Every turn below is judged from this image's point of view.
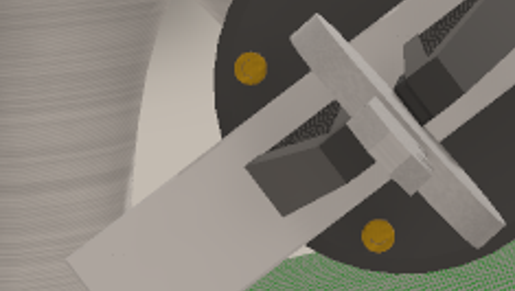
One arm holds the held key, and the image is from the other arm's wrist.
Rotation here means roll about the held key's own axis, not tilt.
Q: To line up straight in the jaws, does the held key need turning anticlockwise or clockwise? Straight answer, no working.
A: Clockwise
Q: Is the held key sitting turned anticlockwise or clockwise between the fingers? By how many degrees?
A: Anticlockwise, 4°
